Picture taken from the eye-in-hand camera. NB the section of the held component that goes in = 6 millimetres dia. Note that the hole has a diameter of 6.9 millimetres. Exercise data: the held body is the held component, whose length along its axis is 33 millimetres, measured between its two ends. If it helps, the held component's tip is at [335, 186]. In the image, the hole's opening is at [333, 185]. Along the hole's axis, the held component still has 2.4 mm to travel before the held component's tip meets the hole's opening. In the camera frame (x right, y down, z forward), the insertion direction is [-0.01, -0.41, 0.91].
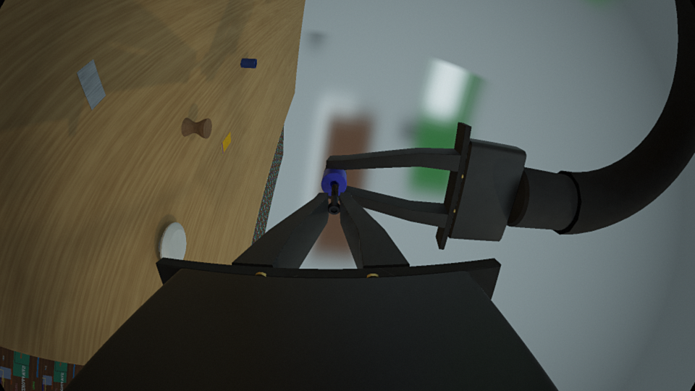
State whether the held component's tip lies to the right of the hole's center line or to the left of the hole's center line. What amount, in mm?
Right, 1.4 mm

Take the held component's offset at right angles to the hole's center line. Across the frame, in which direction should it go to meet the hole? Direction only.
left

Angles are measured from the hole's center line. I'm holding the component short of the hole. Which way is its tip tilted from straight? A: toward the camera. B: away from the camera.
A

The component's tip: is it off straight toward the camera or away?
Toward, by 10°.

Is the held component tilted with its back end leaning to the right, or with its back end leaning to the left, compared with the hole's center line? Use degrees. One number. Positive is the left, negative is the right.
-2

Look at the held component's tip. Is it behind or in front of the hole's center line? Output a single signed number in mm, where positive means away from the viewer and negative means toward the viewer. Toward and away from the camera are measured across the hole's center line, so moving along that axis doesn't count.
0.5

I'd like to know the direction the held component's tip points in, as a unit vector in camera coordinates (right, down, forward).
[-0.01, -0.56, 0.83]

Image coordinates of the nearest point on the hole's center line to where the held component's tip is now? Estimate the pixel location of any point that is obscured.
[333, 186]

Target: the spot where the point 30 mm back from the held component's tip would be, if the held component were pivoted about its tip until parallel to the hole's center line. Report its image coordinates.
[333, 202]

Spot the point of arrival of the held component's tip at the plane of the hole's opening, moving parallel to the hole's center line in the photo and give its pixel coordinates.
[335, 185]
